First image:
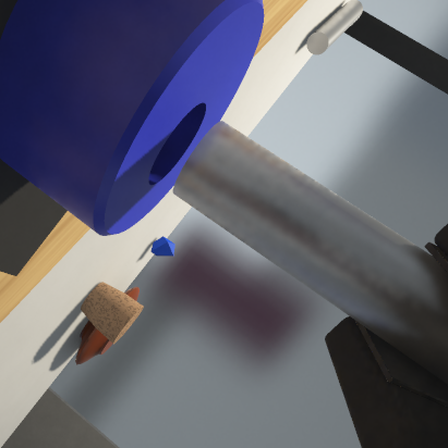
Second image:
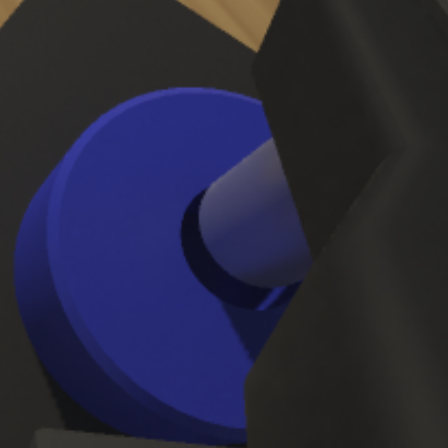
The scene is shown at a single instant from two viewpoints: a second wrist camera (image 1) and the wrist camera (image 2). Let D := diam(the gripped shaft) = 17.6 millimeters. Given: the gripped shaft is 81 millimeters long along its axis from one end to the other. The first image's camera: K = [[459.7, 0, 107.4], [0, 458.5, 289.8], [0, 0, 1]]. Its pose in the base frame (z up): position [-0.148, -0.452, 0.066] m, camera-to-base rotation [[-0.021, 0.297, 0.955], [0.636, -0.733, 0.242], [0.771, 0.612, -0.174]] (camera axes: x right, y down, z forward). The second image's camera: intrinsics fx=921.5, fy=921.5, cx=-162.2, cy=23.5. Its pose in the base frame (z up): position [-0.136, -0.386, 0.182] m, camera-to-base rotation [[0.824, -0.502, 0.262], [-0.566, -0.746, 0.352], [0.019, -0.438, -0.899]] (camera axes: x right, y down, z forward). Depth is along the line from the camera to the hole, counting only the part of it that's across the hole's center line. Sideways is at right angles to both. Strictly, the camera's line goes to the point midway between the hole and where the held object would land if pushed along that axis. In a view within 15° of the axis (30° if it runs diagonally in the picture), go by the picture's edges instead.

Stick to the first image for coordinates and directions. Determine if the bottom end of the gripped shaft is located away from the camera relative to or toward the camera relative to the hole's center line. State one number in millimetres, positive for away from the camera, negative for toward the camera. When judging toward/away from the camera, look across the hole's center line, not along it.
1.4

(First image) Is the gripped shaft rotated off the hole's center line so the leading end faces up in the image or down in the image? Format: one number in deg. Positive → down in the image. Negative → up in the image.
1

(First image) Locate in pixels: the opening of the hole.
(177, 145)

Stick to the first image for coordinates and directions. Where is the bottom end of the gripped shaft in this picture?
(198, 158)

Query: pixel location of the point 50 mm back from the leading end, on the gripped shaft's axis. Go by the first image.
(410, 301)

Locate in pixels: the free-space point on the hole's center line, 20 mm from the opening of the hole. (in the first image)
(255, 200)

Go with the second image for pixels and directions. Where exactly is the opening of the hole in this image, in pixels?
(244, 244)

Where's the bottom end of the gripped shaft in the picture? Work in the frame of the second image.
(258, 227)

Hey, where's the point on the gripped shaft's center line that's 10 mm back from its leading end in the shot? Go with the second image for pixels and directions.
(288, 210)

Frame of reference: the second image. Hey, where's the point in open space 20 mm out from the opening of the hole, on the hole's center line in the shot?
(306, 210)

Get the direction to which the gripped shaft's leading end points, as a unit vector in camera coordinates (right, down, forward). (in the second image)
[0.00, 0.44, 0.90]

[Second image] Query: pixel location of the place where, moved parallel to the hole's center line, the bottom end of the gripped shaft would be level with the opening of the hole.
(244, 235)

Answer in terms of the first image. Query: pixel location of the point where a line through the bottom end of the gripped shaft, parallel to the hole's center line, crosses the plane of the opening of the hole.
(179, 145)

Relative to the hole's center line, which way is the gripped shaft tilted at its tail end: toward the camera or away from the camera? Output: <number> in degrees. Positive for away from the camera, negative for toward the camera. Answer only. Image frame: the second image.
-1
